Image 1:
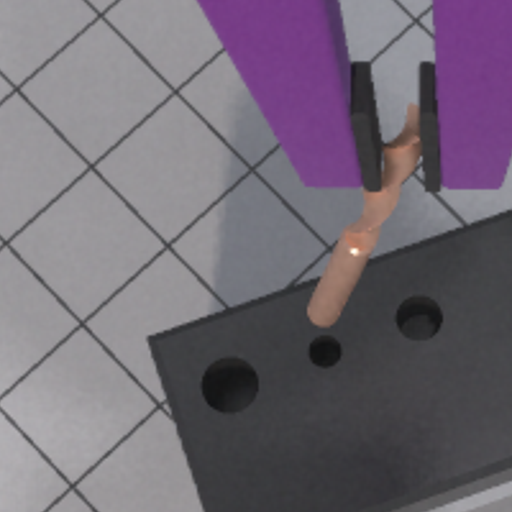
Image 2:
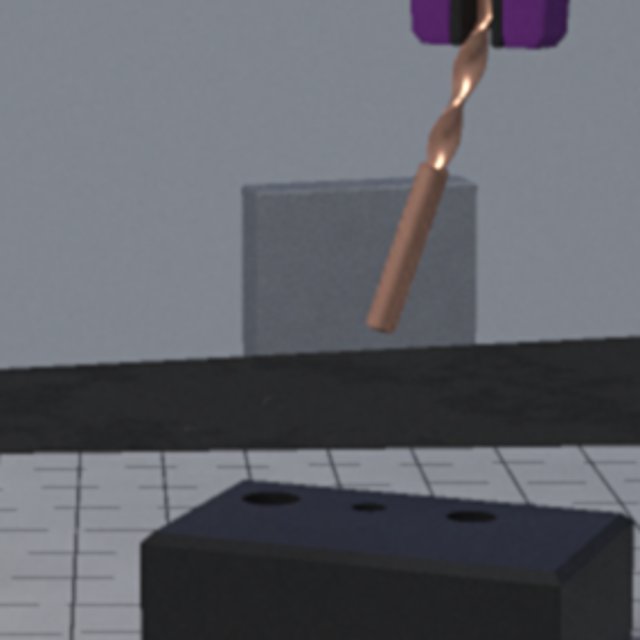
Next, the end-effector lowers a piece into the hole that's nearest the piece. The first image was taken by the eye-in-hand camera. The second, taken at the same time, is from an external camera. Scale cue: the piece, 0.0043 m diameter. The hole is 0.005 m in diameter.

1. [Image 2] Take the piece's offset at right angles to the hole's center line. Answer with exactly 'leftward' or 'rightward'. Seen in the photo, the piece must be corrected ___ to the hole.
leftward

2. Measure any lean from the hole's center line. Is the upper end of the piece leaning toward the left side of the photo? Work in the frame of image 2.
No

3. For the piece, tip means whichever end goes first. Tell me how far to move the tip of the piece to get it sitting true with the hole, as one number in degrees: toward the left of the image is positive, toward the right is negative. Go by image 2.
-18.2°

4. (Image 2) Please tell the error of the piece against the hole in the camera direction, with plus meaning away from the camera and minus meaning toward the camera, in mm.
-1 mm

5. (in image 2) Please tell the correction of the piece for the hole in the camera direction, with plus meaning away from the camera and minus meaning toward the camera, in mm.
+1 mm

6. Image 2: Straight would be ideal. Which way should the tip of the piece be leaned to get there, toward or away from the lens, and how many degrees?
Toward the lens, 1.6°

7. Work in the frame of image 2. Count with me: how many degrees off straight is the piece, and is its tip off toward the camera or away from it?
1.6 degrees, away from the camera.

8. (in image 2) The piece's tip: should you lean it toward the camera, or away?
toward
